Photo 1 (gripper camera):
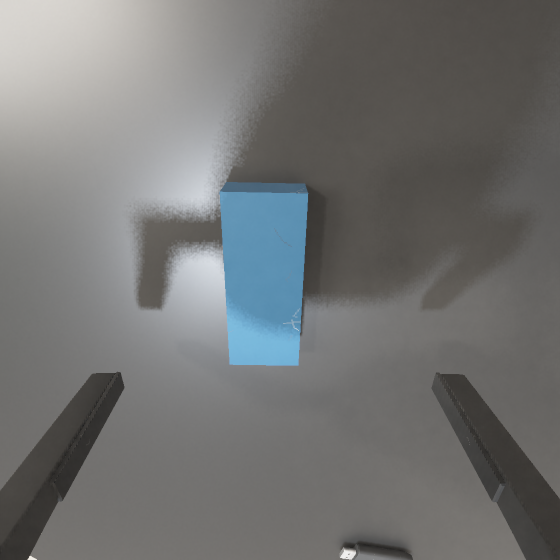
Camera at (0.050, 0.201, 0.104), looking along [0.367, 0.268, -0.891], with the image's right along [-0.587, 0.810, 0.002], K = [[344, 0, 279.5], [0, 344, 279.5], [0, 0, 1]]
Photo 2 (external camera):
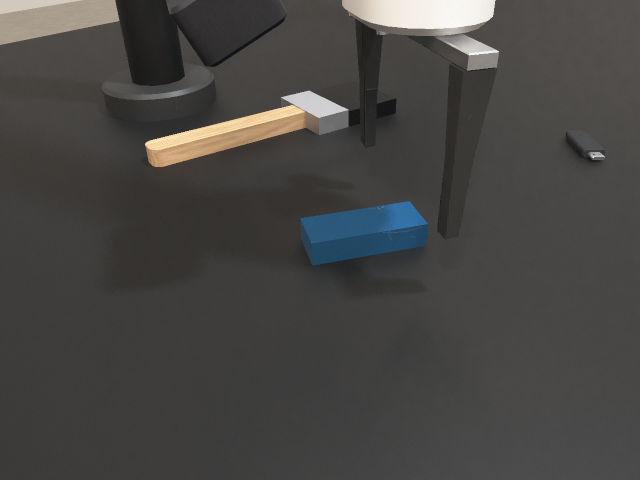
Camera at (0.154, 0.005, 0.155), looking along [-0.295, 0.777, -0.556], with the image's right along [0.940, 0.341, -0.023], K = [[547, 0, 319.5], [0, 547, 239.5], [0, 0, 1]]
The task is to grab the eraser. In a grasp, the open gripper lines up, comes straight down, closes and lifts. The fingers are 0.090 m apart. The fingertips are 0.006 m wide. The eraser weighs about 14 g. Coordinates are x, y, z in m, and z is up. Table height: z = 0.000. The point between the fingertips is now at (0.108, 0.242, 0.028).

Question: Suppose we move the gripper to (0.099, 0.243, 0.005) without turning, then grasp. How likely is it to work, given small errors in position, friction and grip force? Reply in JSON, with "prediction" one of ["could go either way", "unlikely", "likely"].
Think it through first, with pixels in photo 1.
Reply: Open fingertips: (163, 315) and (426, 316)
Their height above the table: 0.005 m
Way in: clear.
The fingers overlap it by 0.008 m from their tips.
Width at the pads: 0.024 m
Once gripped, the pads press on it about 10° from head-on.
Weight: about 14 g
Center of mass: (264, 280), 0.014 m horizontally from the middle of where it's gripped
The pads can hold that.
Answer: {"prediction": "likely"}
